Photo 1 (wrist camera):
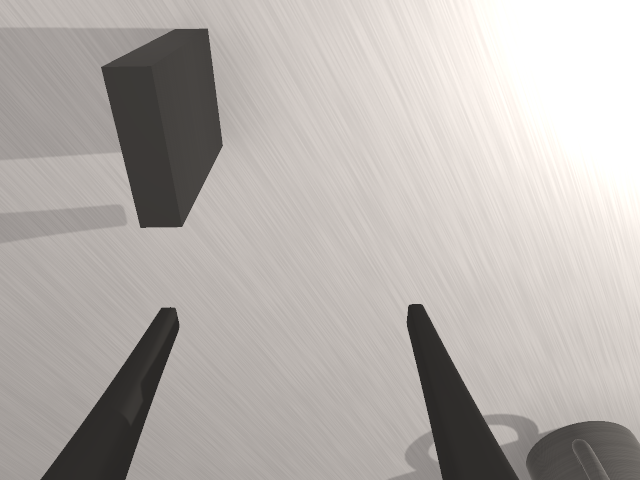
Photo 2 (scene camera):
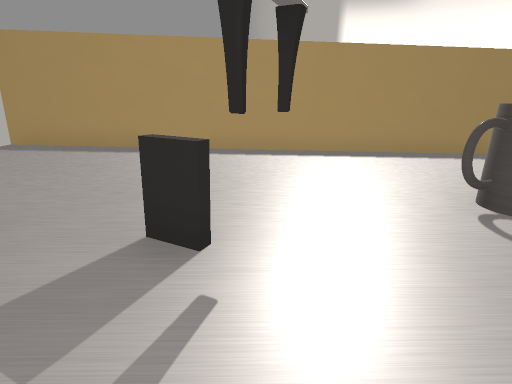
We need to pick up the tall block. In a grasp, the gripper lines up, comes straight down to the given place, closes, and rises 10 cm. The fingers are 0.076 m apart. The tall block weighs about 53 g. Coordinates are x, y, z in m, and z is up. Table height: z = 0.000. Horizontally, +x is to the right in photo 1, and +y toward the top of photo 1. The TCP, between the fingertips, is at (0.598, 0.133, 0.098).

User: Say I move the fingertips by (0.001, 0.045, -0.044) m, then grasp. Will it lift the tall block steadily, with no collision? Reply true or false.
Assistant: false

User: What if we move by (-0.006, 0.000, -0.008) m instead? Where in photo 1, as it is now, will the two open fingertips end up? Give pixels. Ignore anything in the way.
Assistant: (164, 303) and (385, 300)

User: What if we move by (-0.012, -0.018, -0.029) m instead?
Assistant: (173, 304) and (362, 302)

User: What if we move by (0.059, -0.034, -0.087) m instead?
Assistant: (342, 258) and (486, 256)

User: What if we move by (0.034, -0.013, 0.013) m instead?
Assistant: (279, 376) and (515, 373)

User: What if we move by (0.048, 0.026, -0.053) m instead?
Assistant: (321, 179) and (511, 176)

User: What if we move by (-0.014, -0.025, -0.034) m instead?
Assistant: (174, 310) and (354, 307)

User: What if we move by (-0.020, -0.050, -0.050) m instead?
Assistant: (178, 329) and (338, 327)

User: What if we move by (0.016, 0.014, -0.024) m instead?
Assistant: (234, 244) and (445, 241)
